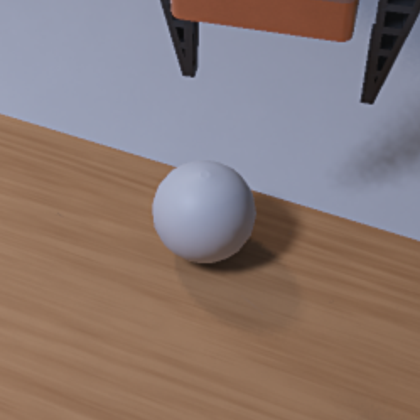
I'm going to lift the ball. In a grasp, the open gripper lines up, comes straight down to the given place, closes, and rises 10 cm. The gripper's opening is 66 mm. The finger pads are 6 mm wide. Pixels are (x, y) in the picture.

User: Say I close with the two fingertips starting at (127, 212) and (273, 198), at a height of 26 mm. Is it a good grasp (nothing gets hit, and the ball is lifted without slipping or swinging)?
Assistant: Yes.
